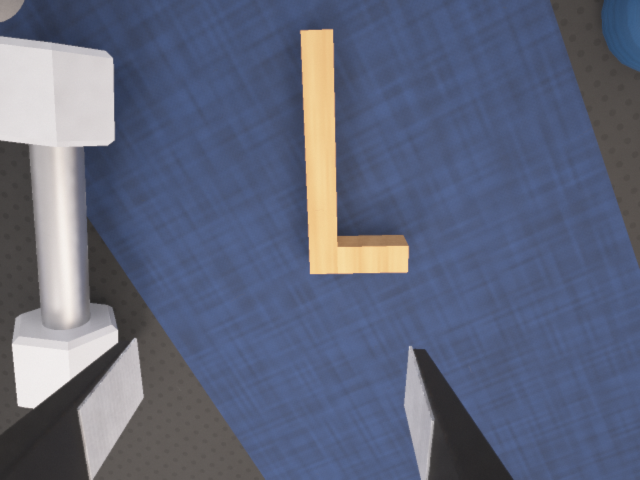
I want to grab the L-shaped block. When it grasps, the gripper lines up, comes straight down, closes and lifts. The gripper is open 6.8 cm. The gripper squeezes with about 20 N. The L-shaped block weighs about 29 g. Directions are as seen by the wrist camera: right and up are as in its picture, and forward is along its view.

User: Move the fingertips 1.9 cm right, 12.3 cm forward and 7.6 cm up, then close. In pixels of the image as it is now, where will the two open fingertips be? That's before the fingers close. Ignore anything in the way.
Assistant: (268, 157) and (398, 159)

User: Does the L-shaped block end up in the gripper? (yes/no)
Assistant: yes

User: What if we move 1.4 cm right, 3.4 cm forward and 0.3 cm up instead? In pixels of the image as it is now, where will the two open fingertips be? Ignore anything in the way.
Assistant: (224, 330) and (431, 336)

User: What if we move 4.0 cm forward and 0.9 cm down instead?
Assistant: (185, 363) and (384, 369)

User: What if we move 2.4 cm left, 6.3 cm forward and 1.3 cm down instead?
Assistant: (140, 356) and (313, 361)
